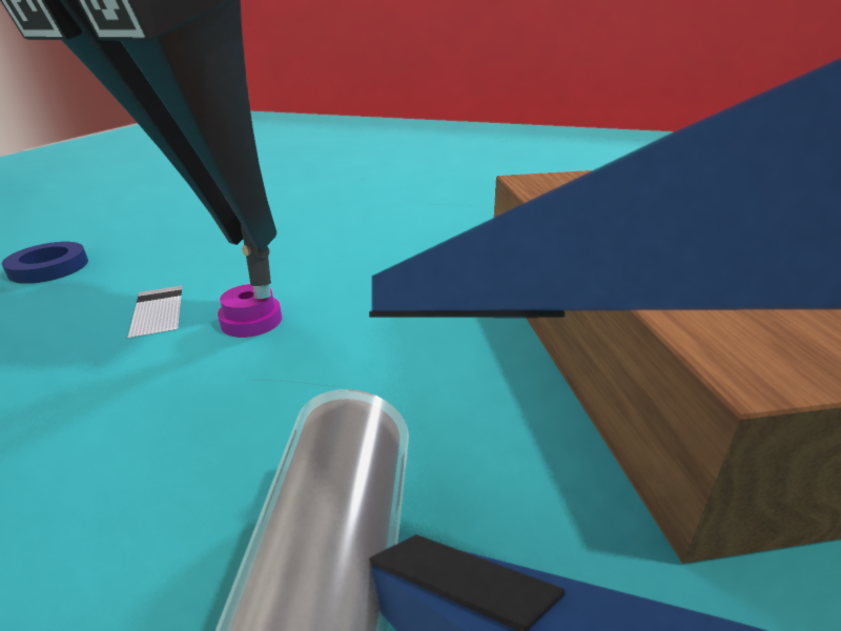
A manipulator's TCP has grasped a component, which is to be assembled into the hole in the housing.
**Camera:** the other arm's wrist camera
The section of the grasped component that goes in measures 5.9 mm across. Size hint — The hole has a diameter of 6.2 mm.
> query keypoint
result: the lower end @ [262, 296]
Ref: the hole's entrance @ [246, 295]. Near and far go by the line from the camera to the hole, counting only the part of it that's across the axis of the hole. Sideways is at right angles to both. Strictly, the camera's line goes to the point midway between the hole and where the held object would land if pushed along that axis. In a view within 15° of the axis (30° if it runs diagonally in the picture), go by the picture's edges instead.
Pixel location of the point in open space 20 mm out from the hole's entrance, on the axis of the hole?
[235, 246]

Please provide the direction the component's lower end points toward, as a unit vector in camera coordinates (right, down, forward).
[0.04, 0.96, 0.27]

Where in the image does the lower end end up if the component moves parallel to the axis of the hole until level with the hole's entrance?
[263, 299]

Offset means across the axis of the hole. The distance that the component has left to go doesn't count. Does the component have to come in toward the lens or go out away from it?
out

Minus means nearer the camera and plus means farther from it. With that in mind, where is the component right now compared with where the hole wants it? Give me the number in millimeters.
-5.9 mm

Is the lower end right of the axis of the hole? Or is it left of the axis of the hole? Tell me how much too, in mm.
5.6 mm right

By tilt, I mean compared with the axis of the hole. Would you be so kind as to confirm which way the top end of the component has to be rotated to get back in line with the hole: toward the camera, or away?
Toward

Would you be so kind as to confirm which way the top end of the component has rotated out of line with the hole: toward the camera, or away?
Away
